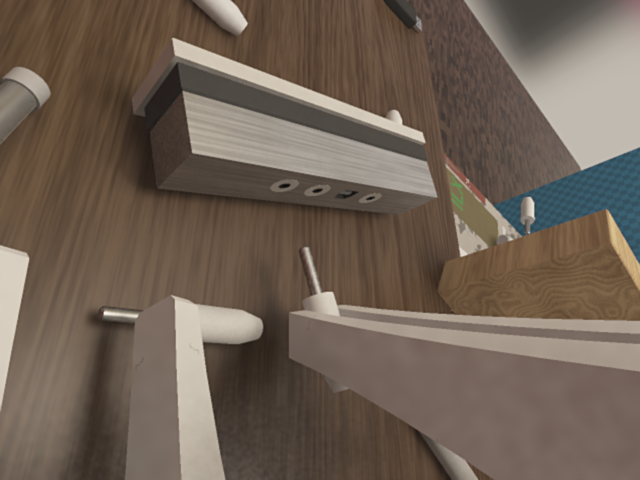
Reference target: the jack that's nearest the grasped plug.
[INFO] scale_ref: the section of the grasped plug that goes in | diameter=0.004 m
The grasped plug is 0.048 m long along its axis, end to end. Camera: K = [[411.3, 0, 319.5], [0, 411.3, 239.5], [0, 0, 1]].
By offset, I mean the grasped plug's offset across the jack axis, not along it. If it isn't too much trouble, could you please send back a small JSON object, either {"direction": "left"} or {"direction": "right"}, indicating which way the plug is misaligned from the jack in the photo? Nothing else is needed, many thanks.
{"direction": "right"}

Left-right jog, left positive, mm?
1.9 mm

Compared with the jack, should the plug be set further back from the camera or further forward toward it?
Further forward

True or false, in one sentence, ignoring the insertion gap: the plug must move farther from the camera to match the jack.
False, it must not move farther from the camera.

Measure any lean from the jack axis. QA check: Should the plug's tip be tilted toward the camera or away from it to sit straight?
The tip should be tilted 4.4° toward the camera.

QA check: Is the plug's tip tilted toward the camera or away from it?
The tip is tilted 4.4° away from the camera.

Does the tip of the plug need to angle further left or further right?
Further right

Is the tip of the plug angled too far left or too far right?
Too far left
